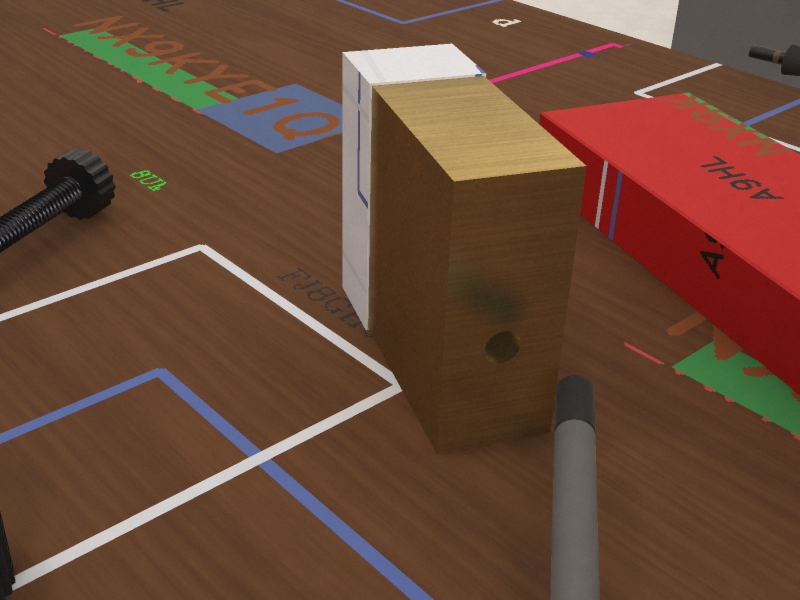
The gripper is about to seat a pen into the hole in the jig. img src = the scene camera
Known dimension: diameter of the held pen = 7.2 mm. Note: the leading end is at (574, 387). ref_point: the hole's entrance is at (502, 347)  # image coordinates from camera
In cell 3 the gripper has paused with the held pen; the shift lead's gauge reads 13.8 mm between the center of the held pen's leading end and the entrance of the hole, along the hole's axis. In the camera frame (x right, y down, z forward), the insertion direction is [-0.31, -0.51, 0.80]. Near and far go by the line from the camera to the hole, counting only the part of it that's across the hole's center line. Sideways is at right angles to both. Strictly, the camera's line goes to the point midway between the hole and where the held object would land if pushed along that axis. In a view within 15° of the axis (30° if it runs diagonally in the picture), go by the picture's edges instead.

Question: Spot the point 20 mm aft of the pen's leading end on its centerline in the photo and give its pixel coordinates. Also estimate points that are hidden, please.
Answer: (574, 456)
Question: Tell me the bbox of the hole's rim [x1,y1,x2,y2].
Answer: [484, 331, 520, 363]
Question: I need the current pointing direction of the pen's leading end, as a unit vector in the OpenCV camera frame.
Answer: [0.15, -0.53, 0.83]
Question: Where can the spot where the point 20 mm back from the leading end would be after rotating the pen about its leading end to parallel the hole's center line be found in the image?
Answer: (626, 453)
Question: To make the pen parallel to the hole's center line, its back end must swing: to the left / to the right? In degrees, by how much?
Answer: 22 degrees right
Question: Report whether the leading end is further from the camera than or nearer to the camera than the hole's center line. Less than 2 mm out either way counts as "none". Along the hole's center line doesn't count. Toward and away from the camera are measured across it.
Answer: Further
